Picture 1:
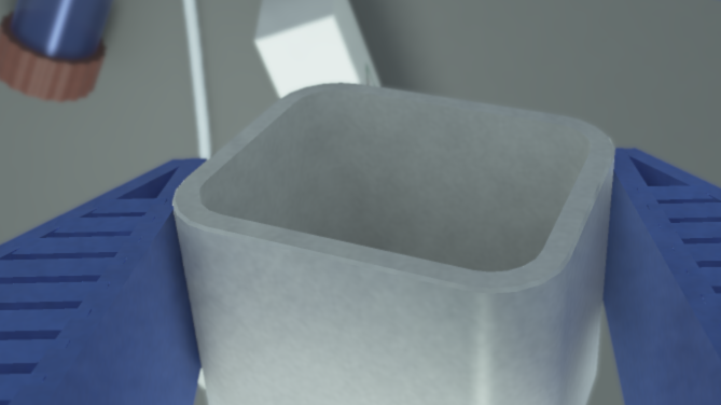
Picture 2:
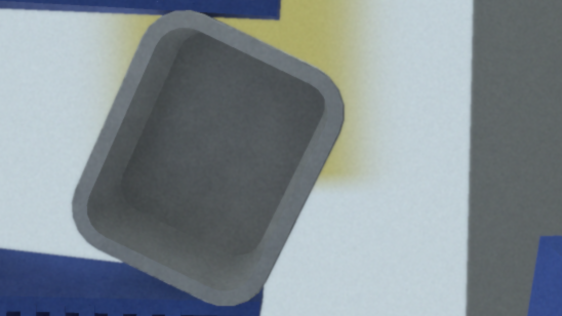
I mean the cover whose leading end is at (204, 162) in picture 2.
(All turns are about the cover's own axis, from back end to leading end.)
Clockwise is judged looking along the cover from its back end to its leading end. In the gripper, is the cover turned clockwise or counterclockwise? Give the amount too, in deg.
Counterclockwise, 22°

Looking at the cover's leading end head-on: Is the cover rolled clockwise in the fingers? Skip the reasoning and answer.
Yes
